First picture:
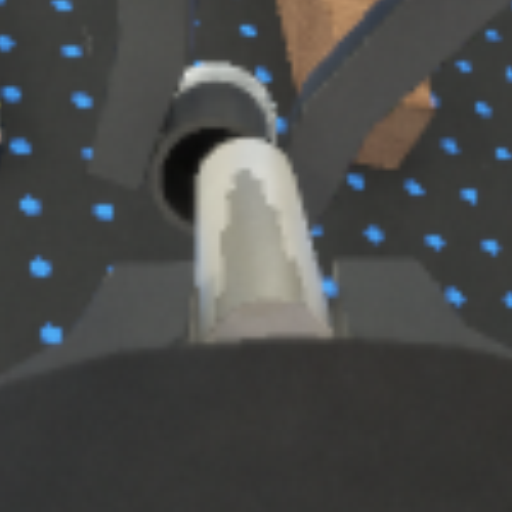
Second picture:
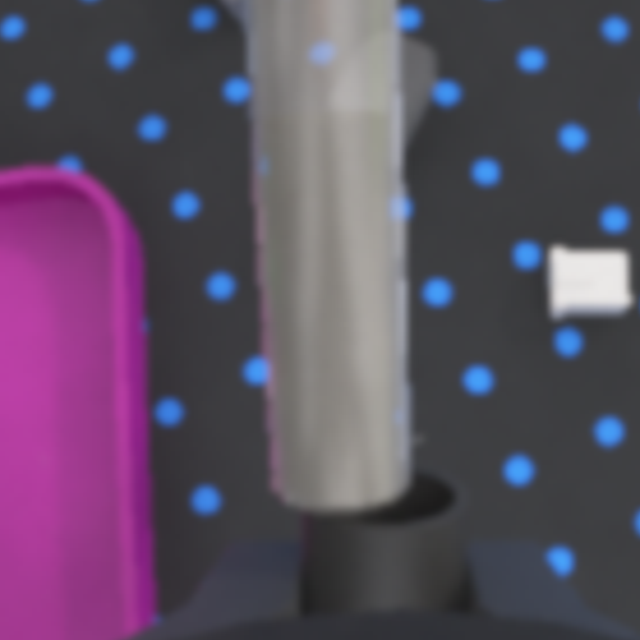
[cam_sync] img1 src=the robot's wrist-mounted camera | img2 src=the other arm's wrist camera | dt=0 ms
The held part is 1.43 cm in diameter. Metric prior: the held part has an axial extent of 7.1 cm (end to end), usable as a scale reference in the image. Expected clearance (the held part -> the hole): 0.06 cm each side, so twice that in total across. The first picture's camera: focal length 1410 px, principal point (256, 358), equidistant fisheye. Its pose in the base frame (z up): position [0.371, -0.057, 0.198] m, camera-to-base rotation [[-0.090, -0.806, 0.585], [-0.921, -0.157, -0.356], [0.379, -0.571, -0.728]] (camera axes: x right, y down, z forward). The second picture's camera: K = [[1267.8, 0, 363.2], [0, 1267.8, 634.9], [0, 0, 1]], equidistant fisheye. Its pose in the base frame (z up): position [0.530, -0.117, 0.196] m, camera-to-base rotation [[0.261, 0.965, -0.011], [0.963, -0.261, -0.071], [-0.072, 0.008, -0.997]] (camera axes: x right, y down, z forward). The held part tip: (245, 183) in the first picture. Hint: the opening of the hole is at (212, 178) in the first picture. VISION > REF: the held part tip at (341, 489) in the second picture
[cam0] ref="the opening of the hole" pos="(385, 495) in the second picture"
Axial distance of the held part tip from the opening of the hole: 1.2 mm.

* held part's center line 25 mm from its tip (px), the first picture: (252, 233)
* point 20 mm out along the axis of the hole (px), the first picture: (211, 213)
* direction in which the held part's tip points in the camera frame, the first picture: [-0.04, -0.38, 0.93]
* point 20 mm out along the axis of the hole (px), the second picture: (385, 316)
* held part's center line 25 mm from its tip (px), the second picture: (331, 260)
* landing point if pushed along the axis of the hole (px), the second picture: (341, 499)
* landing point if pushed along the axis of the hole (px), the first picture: (245, 181)
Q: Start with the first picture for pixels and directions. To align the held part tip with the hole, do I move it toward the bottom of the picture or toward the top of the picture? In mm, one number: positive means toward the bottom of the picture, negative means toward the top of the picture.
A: -0.5
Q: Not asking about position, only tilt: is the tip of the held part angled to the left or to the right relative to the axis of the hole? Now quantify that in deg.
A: 1 degree left
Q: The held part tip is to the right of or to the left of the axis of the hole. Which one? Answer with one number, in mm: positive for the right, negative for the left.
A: 4.8
